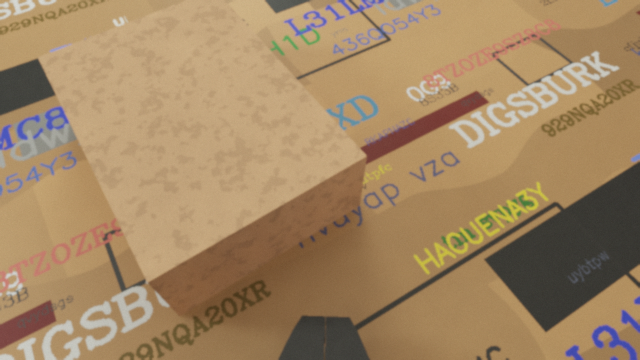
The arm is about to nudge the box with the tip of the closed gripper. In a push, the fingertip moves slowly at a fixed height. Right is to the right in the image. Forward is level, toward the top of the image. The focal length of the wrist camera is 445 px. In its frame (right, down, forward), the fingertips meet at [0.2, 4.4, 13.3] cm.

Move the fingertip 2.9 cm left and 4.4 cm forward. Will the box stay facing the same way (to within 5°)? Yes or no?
Yes
